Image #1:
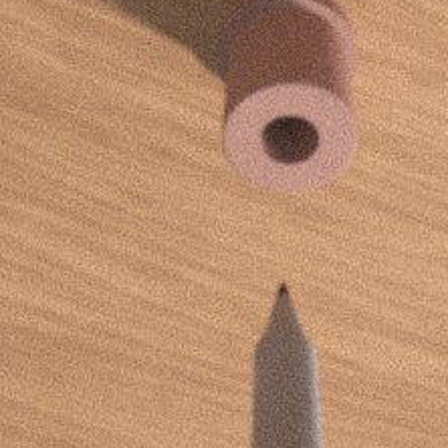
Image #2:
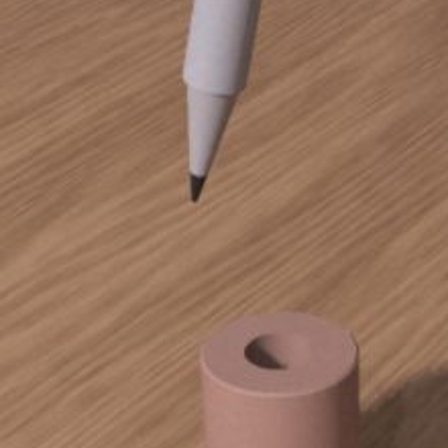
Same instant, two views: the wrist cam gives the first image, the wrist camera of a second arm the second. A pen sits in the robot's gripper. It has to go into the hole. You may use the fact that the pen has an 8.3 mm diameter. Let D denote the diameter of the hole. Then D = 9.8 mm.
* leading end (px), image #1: (282, 284)
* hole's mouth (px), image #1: (289, 140)
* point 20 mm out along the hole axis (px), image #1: (291, 219)
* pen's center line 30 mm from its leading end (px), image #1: (286, 412)
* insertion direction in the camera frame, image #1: [0.00, -0.54, 0.84]
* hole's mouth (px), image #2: (279, 351)
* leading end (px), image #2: (194, 200)
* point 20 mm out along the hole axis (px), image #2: (274, 223)
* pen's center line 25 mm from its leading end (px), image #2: (223, 28)
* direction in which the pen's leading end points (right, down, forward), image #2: [-0.16, 0.83, 0.53]
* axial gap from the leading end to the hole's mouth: 22 mm
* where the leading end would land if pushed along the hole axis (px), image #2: (203, 342)
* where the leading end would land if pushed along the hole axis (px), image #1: (281, 193)
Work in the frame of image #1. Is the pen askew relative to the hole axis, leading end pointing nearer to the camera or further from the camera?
further
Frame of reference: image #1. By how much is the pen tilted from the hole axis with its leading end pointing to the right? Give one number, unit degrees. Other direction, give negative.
0
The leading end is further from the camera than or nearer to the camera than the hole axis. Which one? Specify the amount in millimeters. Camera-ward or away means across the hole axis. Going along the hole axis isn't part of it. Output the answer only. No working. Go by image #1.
further, 11 mm
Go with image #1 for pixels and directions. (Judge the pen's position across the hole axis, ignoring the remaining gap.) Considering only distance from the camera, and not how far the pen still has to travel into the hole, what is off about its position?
It is too far from the camera
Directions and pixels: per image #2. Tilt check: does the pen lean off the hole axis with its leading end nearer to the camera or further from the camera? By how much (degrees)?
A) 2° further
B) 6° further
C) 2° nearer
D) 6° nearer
A
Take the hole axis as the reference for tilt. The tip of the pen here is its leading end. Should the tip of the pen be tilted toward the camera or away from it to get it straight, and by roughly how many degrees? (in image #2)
Toward the camera, 2°
